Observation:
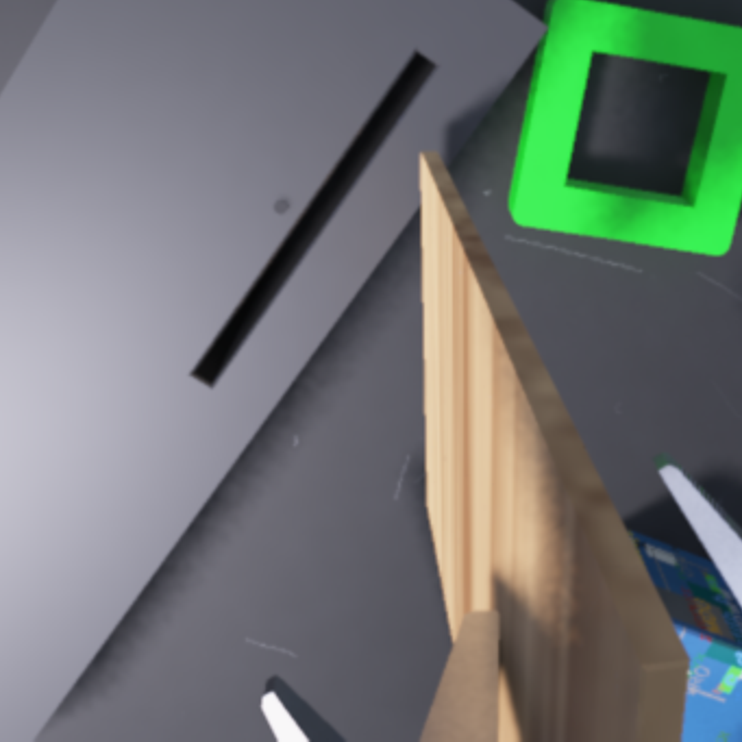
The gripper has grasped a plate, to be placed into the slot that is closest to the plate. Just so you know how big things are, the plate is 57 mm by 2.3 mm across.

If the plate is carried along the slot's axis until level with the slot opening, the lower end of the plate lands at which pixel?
(431, 333)

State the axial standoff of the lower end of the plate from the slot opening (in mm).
2.4 mm

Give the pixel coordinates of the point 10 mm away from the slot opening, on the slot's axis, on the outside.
(301, 245)

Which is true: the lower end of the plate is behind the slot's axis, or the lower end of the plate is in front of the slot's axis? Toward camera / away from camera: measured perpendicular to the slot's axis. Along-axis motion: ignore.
behind

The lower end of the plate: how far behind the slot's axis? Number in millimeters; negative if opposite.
14.0

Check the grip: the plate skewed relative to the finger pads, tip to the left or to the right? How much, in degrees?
left, 11 degrees

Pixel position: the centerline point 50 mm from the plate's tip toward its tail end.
(496, 581)

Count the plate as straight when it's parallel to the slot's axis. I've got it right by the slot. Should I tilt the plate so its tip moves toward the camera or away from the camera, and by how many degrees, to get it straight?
Tip away from the camera, 4°

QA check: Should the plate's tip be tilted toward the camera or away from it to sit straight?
The tip should be tilted 4° away from the camera.

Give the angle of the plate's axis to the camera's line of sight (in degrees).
28 degrees

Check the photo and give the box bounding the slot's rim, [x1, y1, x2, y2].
[192, 50, 437, 385]

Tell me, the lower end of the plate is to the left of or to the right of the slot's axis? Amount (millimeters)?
right, 19.6 mm

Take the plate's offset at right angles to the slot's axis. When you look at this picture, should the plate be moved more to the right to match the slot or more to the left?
left

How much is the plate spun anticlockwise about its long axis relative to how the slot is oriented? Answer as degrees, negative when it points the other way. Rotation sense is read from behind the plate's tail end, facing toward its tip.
36

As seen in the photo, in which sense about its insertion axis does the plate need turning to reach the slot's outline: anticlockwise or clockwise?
clockwise

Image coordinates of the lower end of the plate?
(432, 339)

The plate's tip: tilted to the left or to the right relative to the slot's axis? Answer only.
left

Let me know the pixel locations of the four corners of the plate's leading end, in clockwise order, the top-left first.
(420, 152), (437, 151), (441, 501), (427, 502)

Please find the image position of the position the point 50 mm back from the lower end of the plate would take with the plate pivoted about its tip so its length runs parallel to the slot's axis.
(443, 550)

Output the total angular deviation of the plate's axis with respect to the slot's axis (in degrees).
7 degrees
